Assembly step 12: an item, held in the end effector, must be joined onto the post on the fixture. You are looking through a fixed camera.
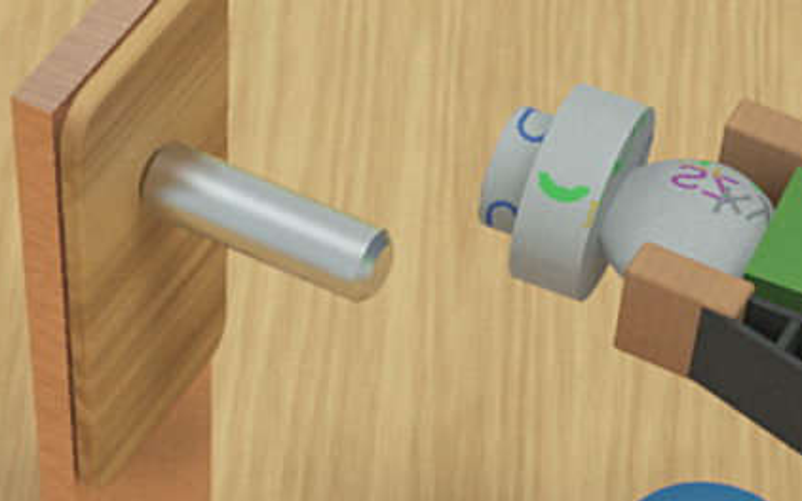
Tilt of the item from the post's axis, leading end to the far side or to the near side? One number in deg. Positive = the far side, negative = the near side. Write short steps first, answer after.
Leading end at [502, 164]
50 mm back along its center line: [767, 258]
If it were straight, that would be at [759, 270]
The difference has a component of 3.3 px to the far side
At about 1.03 px/mm, that's 3.3 / 1.03 = 3.2 mm
Its rear end leans asin(3.2 / 50) = 4° that way, so its leading end points to the near side
Answer: -4
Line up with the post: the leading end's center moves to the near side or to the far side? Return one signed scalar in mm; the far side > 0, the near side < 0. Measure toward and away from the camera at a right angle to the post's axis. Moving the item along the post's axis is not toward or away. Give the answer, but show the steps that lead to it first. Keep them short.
Leading end at [502, 164], post at [381, 270]
Gap along the axis ≈ 6.9 mm
Pushed straight on, it lands at [467, 150]
Its miss has a component of 33.6 px to the far side
Scale that way ≈ 1.64 px/mm
Offset = 33.6 / 1.64 = 20.5 mm
Answer: -20.5
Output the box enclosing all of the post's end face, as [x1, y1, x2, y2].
[367, 244, 394, 296]
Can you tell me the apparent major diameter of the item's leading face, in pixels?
126 px
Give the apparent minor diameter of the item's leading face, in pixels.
26 px
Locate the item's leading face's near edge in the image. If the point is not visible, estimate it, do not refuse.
[490, 158]
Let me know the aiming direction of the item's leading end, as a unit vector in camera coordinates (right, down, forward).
[-0.90, -0.36, 0.23]
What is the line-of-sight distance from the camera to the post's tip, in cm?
48.8 cm
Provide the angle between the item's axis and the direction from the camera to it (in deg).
78°
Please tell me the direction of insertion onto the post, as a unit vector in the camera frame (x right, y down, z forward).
[-0.87, -0.41, 0.29]
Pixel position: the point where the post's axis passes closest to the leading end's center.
[416, 285]
